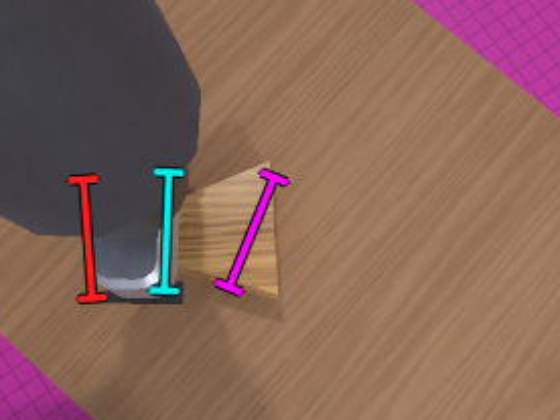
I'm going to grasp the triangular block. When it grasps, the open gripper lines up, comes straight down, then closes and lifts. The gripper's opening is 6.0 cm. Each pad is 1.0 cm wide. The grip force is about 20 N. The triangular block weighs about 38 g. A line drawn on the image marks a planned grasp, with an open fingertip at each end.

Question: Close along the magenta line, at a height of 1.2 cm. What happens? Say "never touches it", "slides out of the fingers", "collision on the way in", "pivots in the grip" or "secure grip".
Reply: collision on the way in
